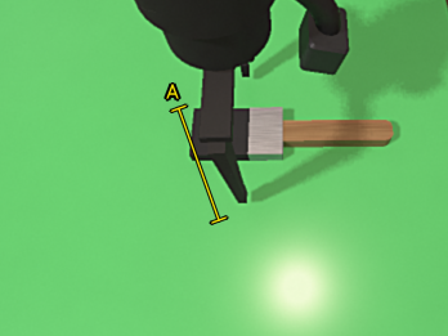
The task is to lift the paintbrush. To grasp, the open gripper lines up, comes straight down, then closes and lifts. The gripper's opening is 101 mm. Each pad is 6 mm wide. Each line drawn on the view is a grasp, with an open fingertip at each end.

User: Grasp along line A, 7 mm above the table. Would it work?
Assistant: No
